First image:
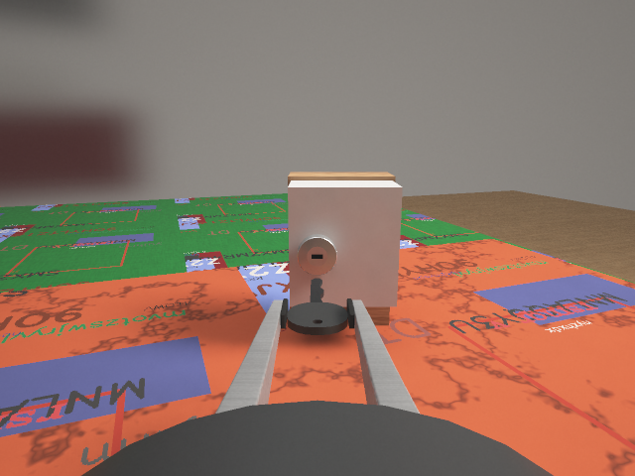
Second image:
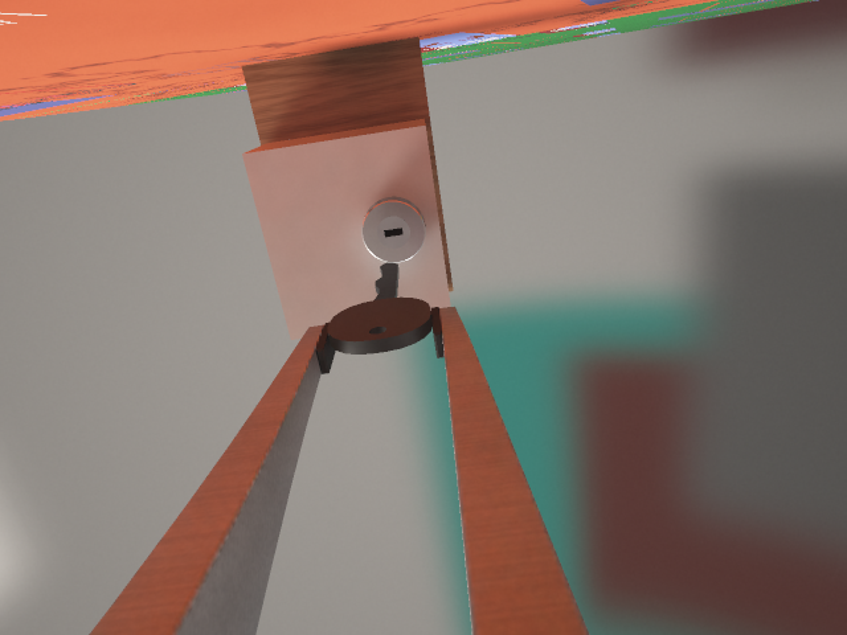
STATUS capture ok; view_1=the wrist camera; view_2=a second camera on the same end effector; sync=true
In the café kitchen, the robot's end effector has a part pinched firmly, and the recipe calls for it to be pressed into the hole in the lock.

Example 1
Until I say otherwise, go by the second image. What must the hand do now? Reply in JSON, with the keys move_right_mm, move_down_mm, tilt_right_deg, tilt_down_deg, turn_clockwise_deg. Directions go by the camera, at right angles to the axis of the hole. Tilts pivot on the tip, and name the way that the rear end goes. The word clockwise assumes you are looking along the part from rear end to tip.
{"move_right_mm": 0.1, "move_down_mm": 0.1, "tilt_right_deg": 0, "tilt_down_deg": 0, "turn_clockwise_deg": 0}
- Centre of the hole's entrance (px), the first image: (317, 256)
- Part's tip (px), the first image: (317, 280)
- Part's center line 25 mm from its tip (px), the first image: (317, 298)
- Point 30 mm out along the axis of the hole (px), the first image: (317, 272)
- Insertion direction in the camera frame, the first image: [0.00, -0.24, 0.97]
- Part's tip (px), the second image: (388, 266)
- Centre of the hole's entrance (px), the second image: (393, 232)
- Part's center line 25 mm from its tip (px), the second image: (384, 294)
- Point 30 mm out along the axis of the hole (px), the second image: (390, 255)
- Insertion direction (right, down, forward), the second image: [-0.01, -0.39, 0.92]
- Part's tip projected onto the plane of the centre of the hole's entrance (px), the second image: (393, 232)
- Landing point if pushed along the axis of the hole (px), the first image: (317, 256)
